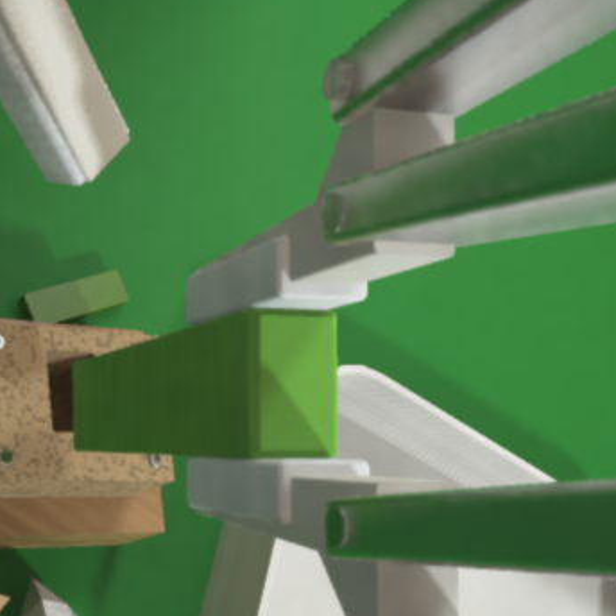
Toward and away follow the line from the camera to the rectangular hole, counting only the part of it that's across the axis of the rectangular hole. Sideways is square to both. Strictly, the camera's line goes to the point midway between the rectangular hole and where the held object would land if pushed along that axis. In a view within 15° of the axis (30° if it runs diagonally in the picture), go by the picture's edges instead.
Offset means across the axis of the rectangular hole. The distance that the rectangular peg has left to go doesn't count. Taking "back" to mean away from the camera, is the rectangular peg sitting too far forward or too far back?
too far forward

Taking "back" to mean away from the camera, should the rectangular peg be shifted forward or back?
back

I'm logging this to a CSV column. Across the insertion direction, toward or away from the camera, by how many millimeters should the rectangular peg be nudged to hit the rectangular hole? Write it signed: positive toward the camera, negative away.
-5.2

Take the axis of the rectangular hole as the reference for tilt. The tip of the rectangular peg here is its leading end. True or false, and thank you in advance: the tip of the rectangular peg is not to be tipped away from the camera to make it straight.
True

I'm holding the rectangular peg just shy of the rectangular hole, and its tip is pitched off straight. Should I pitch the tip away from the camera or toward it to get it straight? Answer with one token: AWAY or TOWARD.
TOWARD

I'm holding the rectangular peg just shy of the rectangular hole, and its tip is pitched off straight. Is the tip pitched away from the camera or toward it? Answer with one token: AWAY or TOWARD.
AWAY

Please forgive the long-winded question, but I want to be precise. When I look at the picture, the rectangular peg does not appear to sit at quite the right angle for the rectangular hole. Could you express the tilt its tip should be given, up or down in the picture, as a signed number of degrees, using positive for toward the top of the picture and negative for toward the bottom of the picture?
-5°

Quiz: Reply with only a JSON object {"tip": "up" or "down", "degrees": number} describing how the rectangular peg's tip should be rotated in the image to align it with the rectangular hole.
{"tip": "down", "degrees": 5}

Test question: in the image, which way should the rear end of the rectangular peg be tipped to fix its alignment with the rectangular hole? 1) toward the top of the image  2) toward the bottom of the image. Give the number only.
1

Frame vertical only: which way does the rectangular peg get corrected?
Toward the top
